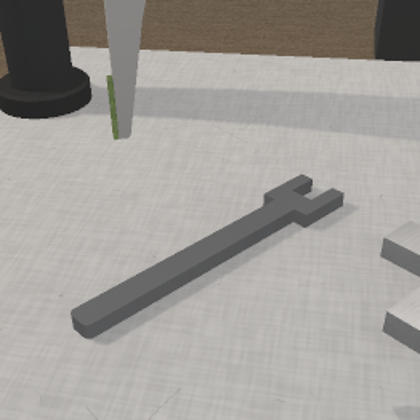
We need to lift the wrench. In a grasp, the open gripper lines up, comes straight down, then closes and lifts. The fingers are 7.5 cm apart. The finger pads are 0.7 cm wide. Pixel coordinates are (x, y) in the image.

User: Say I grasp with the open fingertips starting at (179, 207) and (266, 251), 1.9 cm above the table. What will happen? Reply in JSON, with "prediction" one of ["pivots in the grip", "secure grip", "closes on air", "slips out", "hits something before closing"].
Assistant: {"prediction": "closes on air"}
